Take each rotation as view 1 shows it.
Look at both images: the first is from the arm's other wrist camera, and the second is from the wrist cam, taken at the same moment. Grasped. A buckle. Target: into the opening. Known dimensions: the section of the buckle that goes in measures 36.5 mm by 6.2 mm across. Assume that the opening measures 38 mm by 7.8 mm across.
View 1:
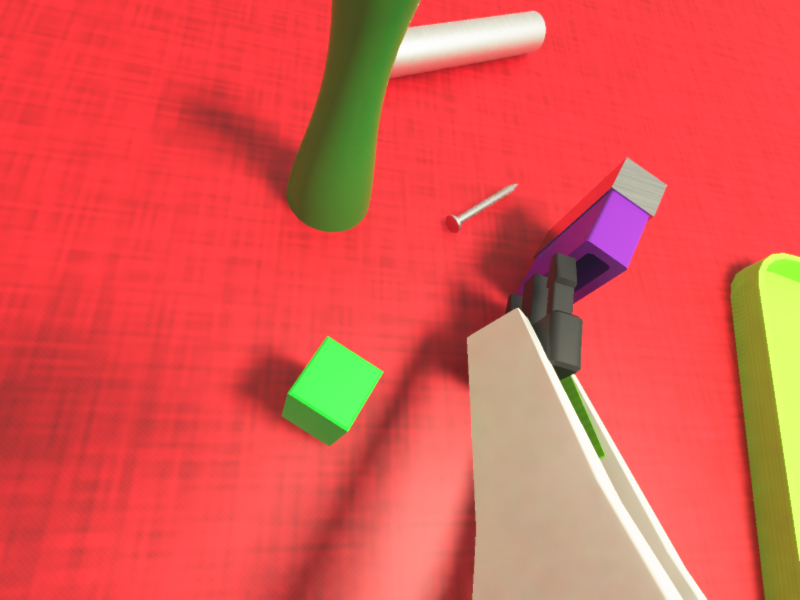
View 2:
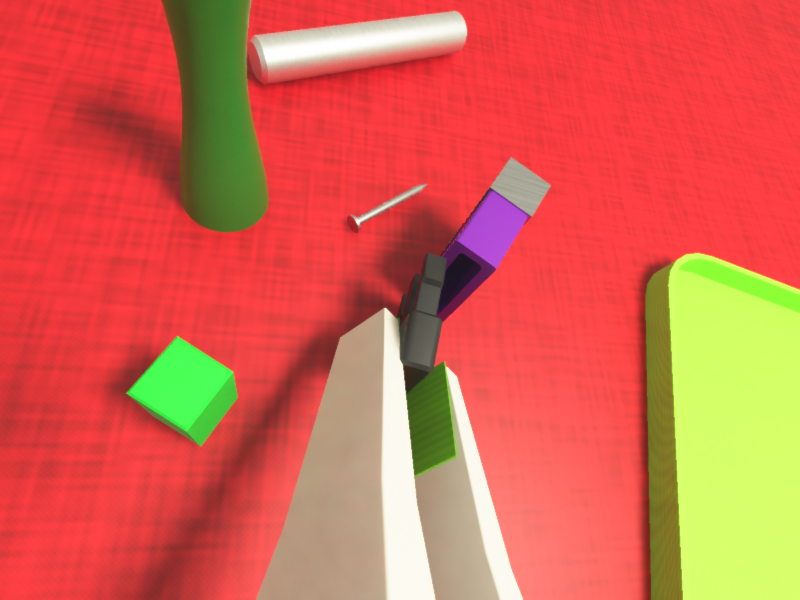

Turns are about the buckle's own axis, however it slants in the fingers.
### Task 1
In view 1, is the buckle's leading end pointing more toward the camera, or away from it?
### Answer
away
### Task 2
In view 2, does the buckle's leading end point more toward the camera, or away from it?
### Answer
away
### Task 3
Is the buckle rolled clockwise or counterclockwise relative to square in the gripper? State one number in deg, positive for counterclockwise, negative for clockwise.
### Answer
32
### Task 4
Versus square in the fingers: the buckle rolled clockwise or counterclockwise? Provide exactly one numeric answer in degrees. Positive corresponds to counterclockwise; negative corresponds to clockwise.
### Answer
32
